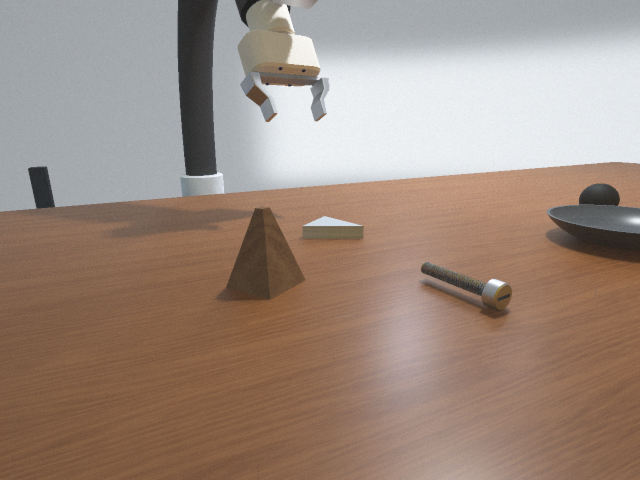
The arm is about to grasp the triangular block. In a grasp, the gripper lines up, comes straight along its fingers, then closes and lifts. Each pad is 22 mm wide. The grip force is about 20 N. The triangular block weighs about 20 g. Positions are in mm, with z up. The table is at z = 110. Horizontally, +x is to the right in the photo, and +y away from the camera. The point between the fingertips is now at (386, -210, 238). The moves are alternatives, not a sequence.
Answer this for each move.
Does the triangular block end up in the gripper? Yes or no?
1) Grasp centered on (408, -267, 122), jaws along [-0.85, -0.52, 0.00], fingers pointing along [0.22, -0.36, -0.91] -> No
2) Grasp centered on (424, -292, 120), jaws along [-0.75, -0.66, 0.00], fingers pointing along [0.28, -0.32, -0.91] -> Yes
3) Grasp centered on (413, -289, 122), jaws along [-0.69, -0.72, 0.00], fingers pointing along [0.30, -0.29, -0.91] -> Yes
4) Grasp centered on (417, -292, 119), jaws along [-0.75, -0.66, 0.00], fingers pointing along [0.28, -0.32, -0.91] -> Yes
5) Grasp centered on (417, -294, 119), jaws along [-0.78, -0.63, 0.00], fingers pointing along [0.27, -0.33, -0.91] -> Yes
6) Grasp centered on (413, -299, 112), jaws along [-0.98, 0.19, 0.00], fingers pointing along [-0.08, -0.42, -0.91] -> No
